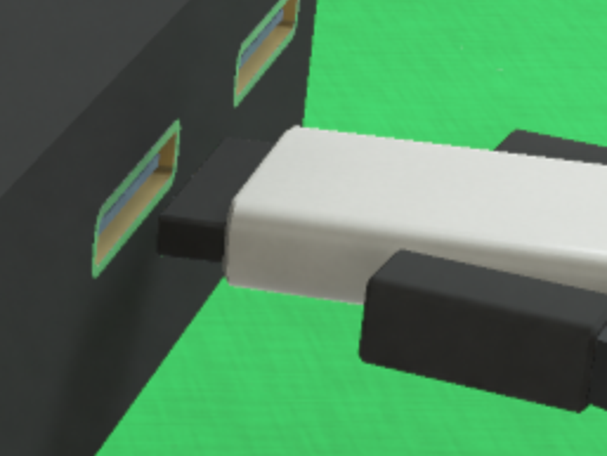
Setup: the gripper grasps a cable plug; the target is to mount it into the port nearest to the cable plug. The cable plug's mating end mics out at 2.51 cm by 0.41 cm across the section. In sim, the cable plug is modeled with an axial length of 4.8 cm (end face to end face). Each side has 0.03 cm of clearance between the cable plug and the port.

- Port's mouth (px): (137, 196)
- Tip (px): (191, 193)
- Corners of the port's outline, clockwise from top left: (176, 128), (172, 174), (94, 268), (98, 220)
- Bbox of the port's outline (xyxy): [94, 128, 176, 268]
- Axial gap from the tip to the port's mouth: 4 mm
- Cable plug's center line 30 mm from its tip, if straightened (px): (507, 253)
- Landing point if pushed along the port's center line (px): (147, 185)
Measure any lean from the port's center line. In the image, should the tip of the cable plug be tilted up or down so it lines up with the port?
up
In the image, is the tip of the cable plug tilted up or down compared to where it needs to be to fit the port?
down
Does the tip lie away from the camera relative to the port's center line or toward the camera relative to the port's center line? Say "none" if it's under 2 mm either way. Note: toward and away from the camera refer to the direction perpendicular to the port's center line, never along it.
Away
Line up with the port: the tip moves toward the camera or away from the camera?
Toward
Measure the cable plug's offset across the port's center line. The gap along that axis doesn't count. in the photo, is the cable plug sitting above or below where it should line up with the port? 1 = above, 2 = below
1
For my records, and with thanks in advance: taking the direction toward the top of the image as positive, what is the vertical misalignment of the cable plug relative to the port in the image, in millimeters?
+1 mm
